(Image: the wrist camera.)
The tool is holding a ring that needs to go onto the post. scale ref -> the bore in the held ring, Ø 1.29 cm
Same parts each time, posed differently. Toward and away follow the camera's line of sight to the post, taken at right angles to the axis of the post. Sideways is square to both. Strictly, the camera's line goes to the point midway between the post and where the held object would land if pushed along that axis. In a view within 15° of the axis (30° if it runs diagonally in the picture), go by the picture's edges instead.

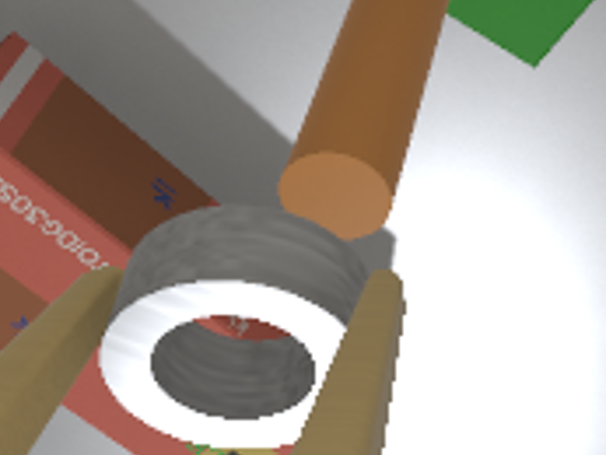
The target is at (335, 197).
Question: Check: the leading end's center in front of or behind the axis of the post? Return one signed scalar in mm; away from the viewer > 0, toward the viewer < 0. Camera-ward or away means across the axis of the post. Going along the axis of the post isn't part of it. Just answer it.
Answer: 2.1
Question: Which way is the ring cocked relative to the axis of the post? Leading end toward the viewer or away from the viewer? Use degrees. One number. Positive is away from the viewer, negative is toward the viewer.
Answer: -1
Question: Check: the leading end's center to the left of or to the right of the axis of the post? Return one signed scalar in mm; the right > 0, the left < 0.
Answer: -4.1
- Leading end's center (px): (251, 290)
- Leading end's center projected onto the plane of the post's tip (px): (286, 198)

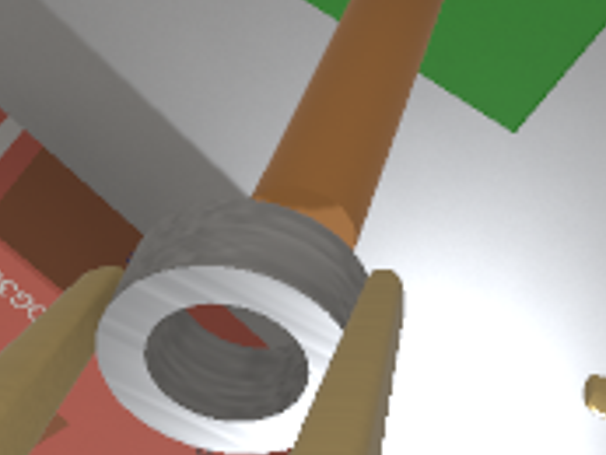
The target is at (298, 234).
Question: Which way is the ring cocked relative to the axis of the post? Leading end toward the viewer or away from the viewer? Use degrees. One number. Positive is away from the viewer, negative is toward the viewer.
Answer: -1
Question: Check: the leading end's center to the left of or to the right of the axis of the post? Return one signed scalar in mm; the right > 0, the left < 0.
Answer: -1.5
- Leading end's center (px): (254, 292)
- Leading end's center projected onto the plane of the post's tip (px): (280, 233)

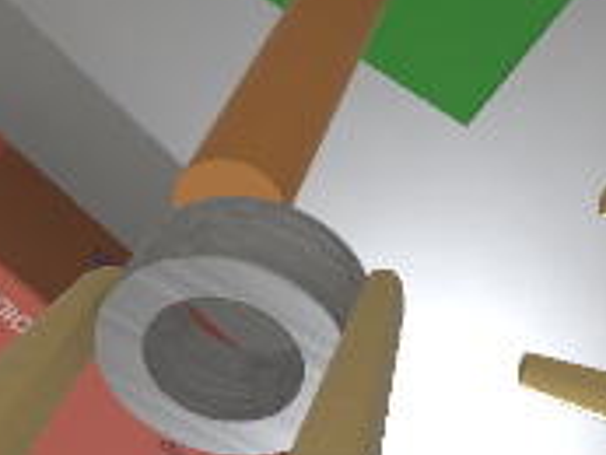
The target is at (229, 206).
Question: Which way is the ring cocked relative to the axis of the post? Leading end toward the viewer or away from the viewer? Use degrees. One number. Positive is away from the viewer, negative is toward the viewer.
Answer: 0
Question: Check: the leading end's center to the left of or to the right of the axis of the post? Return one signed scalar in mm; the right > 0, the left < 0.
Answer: 5.5
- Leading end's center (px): (255, 293)
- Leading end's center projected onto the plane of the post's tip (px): (293, 211)

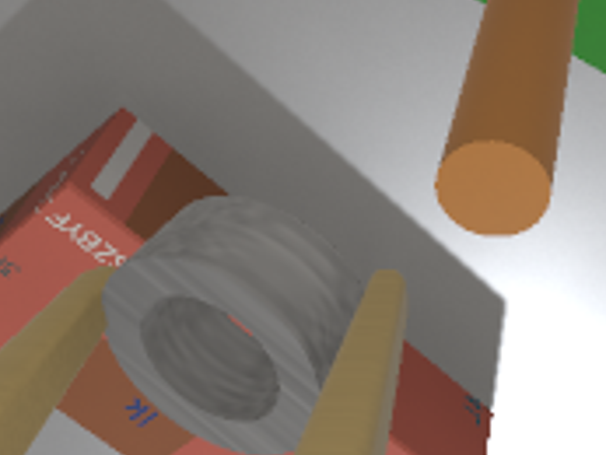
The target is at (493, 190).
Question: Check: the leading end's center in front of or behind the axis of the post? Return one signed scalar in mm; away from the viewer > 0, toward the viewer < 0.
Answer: 10.0
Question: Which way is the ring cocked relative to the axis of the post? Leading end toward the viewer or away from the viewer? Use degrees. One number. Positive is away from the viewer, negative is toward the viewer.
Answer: -8
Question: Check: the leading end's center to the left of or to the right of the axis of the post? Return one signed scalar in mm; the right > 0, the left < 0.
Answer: -15.6
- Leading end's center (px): (270, 293)
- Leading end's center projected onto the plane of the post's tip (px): (300, 224)

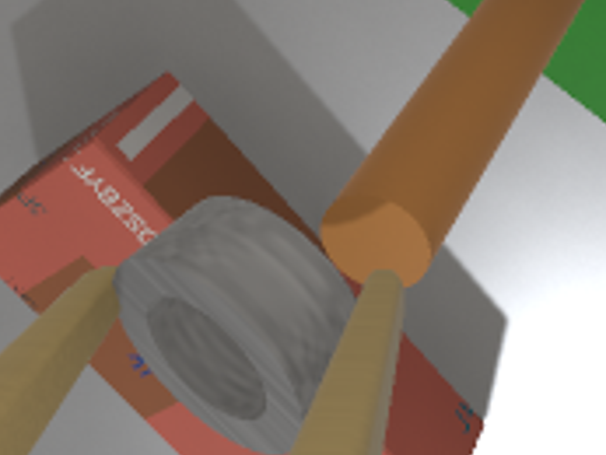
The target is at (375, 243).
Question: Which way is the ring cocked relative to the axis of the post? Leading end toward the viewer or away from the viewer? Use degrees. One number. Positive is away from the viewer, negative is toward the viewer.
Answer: -16
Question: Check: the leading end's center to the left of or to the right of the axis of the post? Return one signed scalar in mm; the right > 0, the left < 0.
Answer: -4.3
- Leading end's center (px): (280, 292)
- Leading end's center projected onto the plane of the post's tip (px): (322, 235)

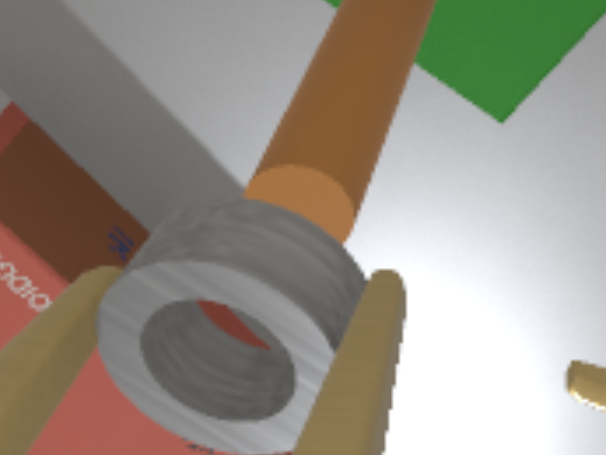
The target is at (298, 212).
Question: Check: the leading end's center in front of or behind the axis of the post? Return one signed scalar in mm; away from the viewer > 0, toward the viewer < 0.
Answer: 0.0
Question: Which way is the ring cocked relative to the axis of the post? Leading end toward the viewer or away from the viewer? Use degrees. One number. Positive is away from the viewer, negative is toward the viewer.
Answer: -4
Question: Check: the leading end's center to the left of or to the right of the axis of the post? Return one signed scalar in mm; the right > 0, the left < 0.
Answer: -0.1
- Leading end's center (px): (261, 293)
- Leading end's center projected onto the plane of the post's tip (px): (297, 211)

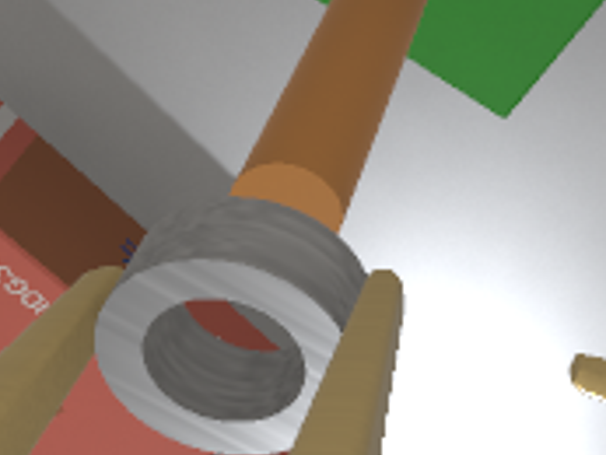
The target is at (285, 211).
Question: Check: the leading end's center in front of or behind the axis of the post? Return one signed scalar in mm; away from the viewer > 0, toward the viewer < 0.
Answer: 0.9
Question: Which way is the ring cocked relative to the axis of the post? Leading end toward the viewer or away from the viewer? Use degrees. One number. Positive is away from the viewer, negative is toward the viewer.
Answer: 0
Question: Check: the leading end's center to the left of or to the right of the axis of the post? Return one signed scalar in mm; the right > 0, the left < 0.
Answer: 0.5
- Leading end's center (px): (255, 293)
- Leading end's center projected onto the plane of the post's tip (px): (287, 220)

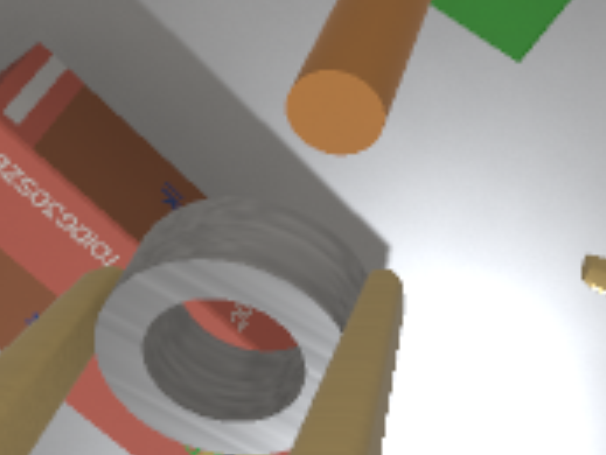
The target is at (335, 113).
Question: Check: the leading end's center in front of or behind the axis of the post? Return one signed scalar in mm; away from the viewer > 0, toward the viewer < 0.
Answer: 0.0
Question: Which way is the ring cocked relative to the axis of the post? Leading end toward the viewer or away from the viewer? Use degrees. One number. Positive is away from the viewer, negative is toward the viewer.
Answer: 0
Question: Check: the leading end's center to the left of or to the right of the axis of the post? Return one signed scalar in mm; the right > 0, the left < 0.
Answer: 0.0
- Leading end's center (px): (255, 293)
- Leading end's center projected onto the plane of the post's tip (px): (335, 113)
